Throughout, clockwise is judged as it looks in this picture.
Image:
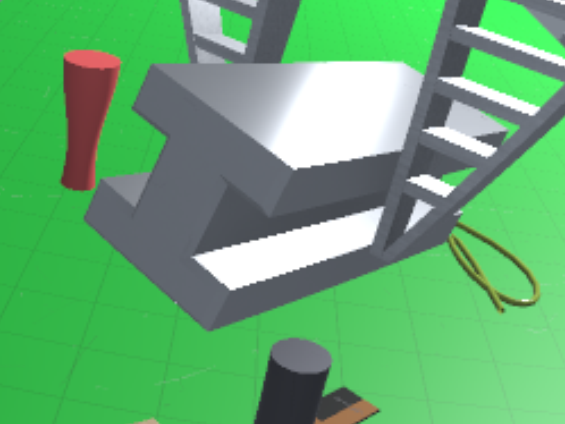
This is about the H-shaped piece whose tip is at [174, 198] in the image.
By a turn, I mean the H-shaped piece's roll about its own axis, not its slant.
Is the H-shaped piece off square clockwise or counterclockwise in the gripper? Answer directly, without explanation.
Clockwise
